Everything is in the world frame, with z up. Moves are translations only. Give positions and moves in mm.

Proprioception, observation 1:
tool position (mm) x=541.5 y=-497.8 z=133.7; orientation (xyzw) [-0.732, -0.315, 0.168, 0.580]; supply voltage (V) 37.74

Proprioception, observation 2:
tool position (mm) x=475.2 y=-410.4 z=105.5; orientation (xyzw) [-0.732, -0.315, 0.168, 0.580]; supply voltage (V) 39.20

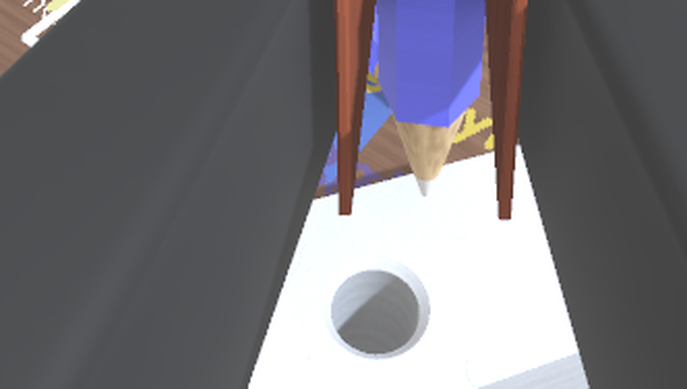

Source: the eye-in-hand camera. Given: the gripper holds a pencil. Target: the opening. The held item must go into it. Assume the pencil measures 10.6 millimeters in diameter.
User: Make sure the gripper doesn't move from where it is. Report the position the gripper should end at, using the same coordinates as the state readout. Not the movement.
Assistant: x=475.2 y=-410.4 z=105.5
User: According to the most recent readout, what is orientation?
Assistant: [-0.732, -0.315, 0.168, 0.580]
